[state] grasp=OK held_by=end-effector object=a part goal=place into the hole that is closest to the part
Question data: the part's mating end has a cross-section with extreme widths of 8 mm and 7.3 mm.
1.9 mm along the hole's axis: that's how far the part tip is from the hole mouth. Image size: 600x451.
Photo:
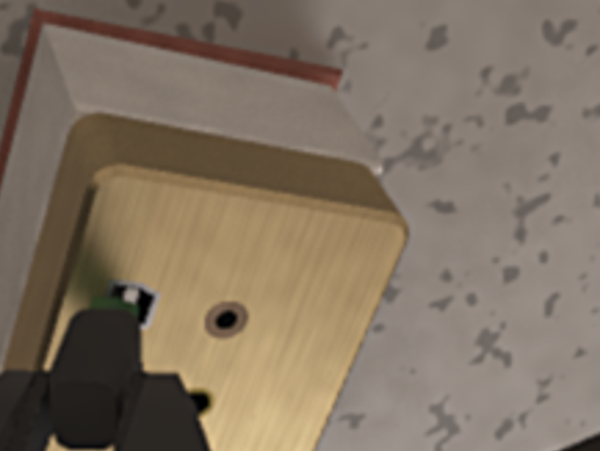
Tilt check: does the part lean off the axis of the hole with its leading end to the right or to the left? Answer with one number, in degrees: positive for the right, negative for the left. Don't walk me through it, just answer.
14
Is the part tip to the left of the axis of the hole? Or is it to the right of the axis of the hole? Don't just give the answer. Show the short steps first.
Leading end at (115, 318), hole at (129, 307)
Gap along the axis ≈ 1.9 mm
Pushed straight in, it lands at (113, 311)
Its miss has a component of 16.3 px to the left
Scale that way ≈ 5.91 px/mm
Offset = 16.3 / 5.91 = 2.8 mm
So: Left
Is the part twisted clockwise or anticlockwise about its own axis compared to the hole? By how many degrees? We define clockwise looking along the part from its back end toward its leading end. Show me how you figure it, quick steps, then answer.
Across its leading end, its midline runs from (93, 317) to (137, 318)
Matched to the hole, that would run from (94, 311) to (136, 324)
So it's rolled about 18° anticlockwise
So: Anticlockwise, 18 degrees
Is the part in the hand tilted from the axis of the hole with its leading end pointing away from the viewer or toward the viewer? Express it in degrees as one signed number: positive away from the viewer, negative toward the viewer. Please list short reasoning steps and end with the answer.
Leading end at (115, 318)
30 mm back along its center line: (89, 398)
If it were straight, that would be at (152, 429)
The difference has a component of 41.0 px toward the viewer
At about 5.07 px/mm, that's 41.0 / 5.07 = 8.1 mm
Its back end leans asin(8.1 / 30) = 16° that way, so its leading end points away from the viewer
So: 16
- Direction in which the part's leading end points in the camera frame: [0.00, -0.43, 0.90]
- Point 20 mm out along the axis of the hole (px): (153, 377)
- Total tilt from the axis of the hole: 21 degrees
